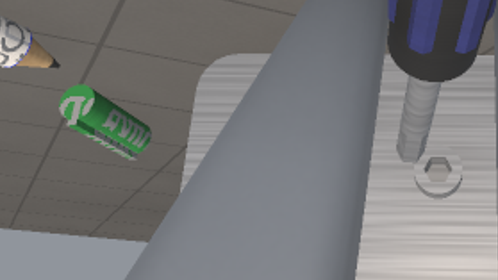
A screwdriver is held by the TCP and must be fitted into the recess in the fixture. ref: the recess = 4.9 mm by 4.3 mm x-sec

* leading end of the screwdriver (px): (409, 151)
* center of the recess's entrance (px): (438, 169)
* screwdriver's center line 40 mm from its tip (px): (438, 15)
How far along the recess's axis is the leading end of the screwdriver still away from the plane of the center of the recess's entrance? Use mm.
Can't tell exactly when looking along the axis: roughly 2 to 17 mm. A side view would help.
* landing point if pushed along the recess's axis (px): (411, 163)
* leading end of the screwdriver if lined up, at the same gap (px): (437, 156)
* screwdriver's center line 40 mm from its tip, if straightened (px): (395, 60)
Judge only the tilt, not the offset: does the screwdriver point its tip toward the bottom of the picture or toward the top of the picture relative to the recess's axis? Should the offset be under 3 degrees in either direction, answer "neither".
down
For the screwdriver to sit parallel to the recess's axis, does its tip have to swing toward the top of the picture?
yes
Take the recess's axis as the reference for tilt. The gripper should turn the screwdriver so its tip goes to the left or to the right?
So the tip goes to the right.
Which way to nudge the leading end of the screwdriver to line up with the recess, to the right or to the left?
right
